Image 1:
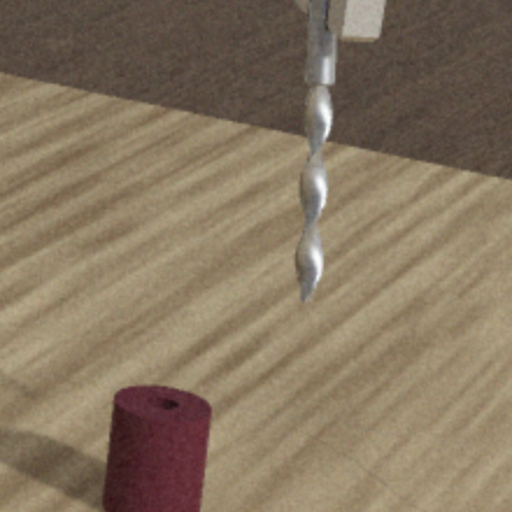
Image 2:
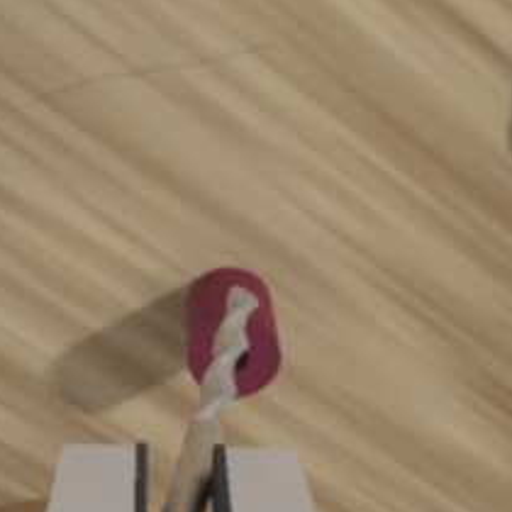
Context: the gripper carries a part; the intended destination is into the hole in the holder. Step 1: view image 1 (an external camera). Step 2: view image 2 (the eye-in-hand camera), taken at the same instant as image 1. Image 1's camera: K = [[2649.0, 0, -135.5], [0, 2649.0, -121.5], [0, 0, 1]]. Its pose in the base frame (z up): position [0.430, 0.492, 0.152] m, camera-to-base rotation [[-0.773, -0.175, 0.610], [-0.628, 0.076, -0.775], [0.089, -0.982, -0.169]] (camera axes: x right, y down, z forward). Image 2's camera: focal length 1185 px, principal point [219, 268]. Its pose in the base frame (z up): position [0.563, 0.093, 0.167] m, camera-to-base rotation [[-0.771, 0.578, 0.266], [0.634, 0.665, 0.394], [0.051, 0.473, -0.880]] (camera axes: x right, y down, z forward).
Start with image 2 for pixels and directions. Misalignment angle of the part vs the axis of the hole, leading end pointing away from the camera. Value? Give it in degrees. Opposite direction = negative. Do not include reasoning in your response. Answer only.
3
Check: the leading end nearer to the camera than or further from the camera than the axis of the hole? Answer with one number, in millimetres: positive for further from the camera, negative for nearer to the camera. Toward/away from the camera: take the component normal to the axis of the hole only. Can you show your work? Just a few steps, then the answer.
Image 2: leading end at [244, 296], hole at [234, 359]
Image 1: leading end at [306, 300], hole at [162, 403]
Let g be the gap along the axis, d the offset away from image 2's camera, and s the offset to the right in image 2
s ≈ 2.5 mm
In image 2 it looks -8.0 mm out along the axis: 0.54 g + 0.84 d - 0.01 s = -8.0
In image 1 it looks 17.3 mm out along the axis: 0.94 g - 0.15 d - 0.31 s = 17.3
Solving: g = 16.1 mm, d = -19.8 mm
So: -19.8
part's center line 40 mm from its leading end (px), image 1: [323, 25]
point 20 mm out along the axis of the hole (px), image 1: [177, 271]
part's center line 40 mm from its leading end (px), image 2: [192, 482]
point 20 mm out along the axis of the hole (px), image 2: [243, 438]
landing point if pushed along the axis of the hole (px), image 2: [236, 241]
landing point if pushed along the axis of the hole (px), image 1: [293, 405]
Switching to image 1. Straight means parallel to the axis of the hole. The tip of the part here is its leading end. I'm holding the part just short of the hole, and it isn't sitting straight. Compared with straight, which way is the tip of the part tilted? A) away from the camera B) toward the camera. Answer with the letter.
B
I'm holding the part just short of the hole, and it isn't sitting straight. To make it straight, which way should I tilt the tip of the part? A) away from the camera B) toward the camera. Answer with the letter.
A
